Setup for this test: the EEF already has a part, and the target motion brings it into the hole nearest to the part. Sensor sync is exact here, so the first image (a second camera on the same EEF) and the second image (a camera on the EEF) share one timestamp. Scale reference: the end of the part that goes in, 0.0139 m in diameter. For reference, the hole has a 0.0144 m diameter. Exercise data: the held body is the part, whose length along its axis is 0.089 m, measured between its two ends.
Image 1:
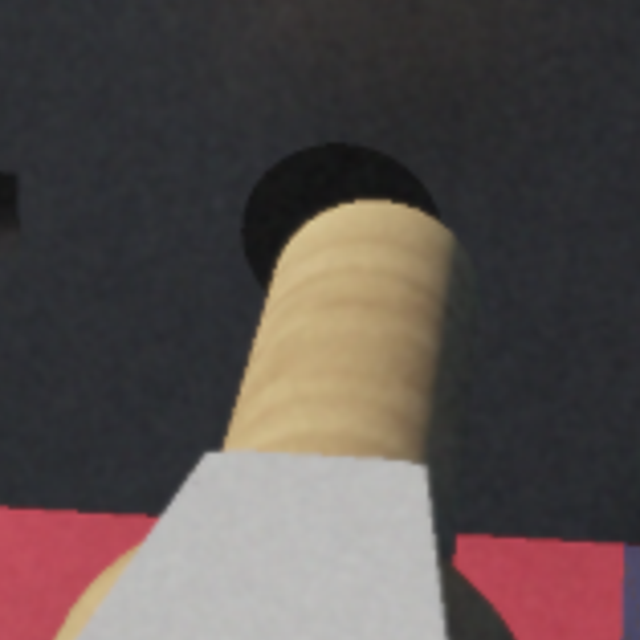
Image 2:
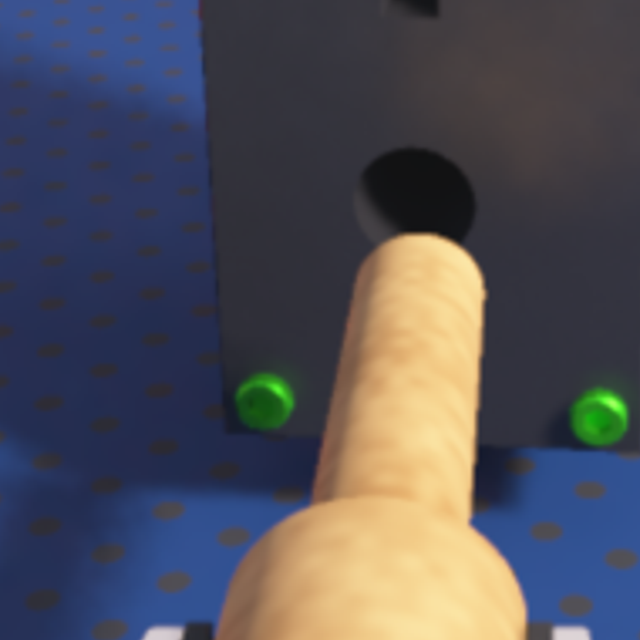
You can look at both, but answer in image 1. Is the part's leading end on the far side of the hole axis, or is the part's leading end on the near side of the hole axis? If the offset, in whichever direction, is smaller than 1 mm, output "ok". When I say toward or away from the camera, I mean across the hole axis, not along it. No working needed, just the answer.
Near side

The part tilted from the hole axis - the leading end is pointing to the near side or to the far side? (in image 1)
Far side

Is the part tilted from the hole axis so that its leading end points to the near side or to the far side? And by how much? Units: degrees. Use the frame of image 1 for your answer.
5° to the far side
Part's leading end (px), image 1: [377, 301]
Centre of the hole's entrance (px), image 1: [342, 237]
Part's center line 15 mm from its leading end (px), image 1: [359, 388]
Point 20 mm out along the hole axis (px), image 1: [318, 366]
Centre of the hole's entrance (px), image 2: [414, 204]
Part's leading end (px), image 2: [419, 293]
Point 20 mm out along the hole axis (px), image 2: [386, 282]
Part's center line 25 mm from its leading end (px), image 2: [403, 412]
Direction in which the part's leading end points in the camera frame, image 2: [0.00, -0.31, 0.95]
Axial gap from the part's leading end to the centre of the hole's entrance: 16 mm
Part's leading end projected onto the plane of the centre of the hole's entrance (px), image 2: [439, 231]
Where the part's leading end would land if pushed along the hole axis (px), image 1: [391, 204]

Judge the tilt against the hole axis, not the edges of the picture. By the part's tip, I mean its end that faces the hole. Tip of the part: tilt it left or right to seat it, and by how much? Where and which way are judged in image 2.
Right by 5°

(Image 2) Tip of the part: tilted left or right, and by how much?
Left by 5°

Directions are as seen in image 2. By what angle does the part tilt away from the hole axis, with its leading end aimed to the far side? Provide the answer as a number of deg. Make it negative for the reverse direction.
2

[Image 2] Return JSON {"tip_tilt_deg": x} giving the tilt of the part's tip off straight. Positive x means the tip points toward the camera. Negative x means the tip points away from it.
{"tip_tilt_deg": -2}
